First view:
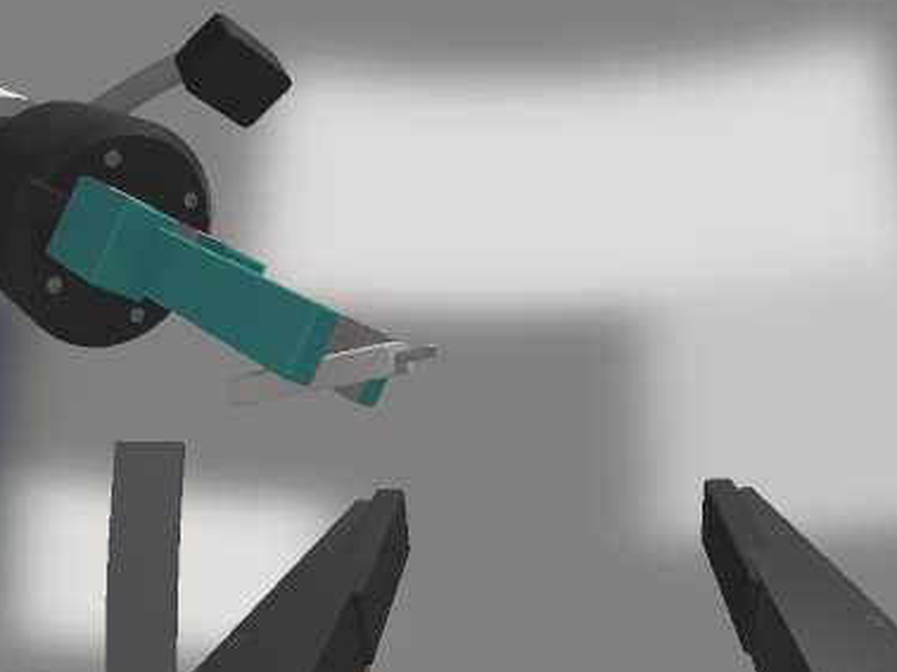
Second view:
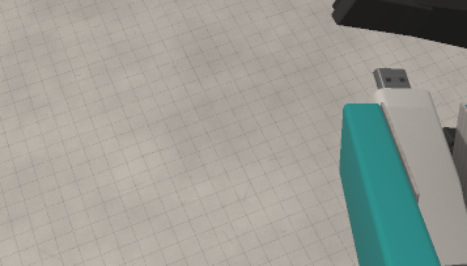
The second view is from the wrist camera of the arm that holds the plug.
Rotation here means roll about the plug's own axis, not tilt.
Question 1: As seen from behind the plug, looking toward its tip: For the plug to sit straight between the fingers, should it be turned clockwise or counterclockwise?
Counterclockwise
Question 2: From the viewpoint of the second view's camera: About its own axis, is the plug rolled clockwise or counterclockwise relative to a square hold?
Clockwise
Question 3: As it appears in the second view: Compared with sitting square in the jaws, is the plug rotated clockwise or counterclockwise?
Clockwise
